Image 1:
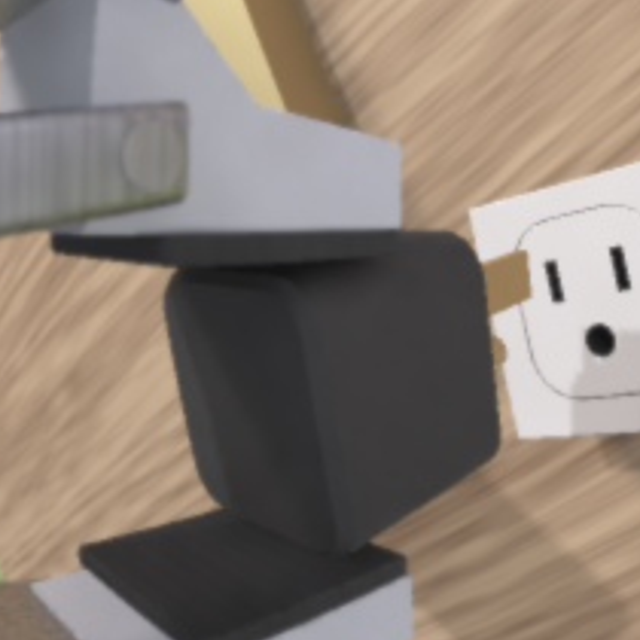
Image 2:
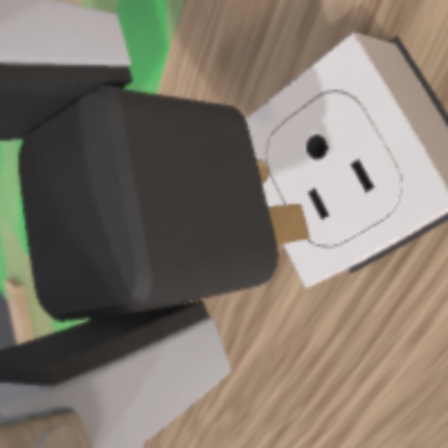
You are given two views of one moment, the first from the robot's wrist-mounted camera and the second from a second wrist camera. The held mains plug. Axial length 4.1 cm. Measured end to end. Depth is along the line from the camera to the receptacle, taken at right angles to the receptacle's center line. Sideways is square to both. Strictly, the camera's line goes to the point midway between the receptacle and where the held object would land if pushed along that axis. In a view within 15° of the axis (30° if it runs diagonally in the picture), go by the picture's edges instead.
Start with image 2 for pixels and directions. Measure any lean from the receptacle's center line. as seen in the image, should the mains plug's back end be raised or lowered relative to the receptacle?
it should be lowered.
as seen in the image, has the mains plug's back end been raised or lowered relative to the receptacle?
it's been raised.
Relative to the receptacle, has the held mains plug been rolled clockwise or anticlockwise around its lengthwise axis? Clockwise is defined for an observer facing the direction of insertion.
Clockwise
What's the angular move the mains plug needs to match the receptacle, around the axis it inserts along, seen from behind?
11.7 degrees counterclockwise
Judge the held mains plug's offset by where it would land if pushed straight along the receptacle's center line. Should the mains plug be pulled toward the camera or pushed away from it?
pushed
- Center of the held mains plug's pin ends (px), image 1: (490, 308)
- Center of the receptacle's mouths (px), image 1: (593, 305)
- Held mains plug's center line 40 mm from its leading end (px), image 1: (252, 409)
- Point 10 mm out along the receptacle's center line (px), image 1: (561, 317)
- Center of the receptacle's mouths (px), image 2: (329, 170)
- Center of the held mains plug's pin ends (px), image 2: (268, 203)
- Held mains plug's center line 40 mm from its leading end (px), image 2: (76, 210)
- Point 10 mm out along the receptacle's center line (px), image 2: (305, 173)
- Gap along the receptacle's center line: 26.7 mm
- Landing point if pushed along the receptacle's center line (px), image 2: (339, 188)
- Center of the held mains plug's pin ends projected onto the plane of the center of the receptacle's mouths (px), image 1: (586, 278)
